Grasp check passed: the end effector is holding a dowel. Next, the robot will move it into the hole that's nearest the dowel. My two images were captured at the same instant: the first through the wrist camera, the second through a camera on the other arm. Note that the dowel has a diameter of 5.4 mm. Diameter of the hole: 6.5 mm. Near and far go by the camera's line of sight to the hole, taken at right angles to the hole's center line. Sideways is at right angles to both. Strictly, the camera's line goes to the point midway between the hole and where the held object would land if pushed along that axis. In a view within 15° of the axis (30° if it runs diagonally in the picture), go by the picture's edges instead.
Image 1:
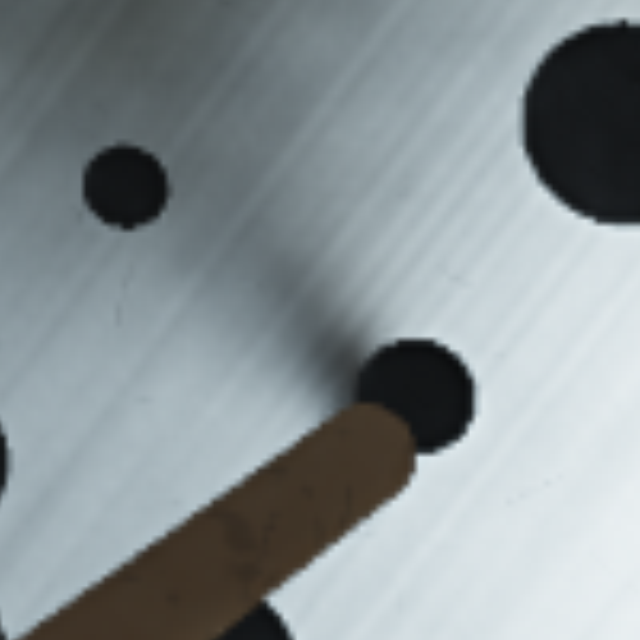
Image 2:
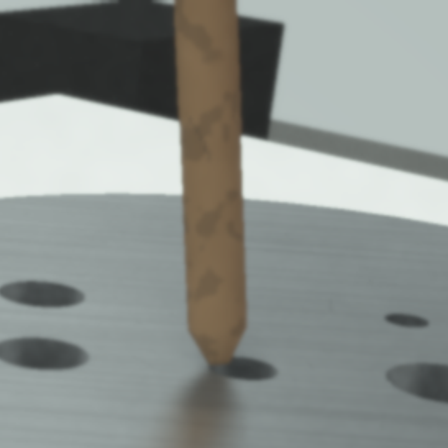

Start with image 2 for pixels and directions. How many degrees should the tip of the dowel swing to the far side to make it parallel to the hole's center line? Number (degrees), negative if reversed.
10
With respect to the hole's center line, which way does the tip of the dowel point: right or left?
right
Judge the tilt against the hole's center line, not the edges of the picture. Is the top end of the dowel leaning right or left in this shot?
Left.
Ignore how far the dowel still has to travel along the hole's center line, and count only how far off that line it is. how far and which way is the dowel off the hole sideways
2.2 mm left
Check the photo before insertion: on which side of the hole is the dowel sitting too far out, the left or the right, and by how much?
The left, 2.2 mm
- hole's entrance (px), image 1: (416, 397)
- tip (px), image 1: (393, 434)
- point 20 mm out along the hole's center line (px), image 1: (350, 522)
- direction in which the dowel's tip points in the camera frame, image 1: [0.25, -0.21, 0.95]
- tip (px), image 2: (218, 363)
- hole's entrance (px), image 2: (242, 368)
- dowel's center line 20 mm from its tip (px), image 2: (210, 139)
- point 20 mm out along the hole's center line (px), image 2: (276, 150)
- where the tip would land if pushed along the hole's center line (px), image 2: (218, 367)
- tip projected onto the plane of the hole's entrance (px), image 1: (394, 432)
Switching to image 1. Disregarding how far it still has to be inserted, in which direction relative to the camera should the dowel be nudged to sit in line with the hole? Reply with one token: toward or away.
toward
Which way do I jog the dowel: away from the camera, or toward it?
toward
